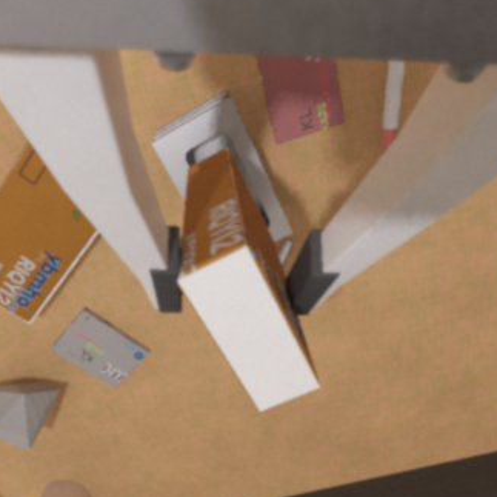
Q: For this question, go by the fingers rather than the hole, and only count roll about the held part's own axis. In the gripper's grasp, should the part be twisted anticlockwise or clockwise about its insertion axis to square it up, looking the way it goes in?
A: Clockwise
